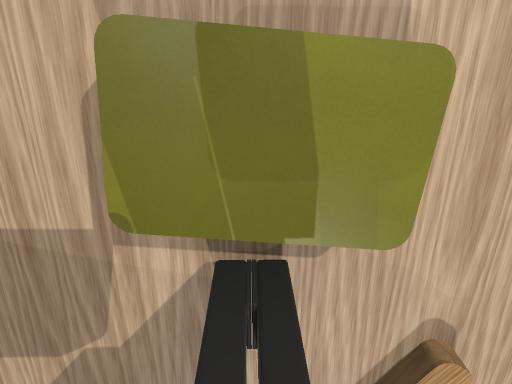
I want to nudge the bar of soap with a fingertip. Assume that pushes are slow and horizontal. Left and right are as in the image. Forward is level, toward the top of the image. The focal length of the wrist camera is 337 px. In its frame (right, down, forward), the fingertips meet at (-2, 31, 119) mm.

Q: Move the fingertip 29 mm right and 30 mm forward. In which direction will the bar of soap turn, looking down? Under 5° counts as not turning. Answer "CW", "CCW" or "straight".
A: CCW

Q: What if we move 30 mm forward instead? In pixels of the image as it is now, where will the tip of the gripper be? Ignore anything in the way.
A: (251, 199)

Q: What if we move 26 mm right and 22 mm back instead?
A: (319, 327)

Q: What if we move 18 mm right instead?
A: (303, 278)
